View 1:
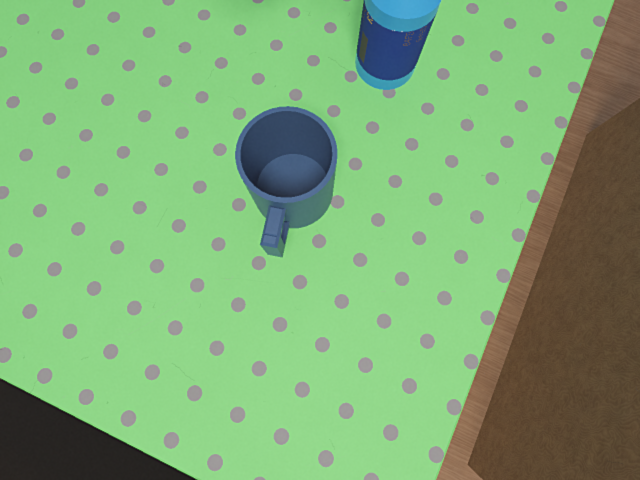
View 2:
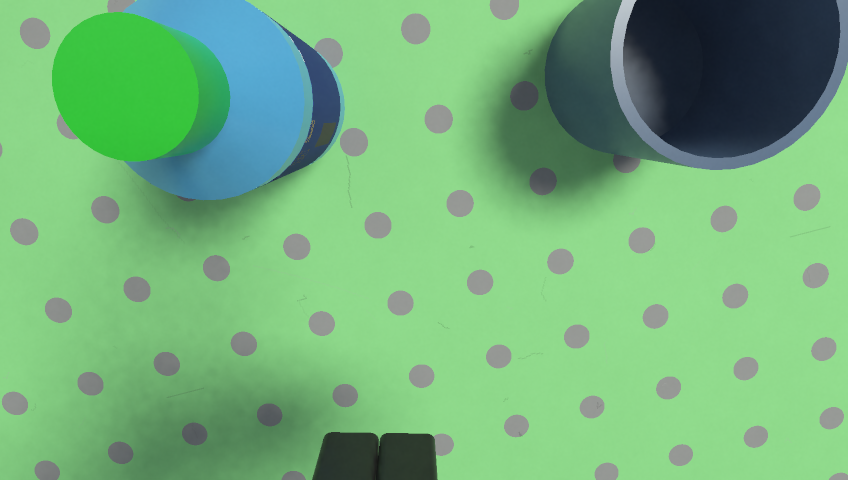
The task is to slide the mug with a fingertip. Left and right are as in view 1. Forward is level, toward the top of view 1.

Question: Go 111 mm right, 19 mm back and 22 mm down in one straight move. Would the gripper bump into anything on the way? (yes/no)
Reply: yes
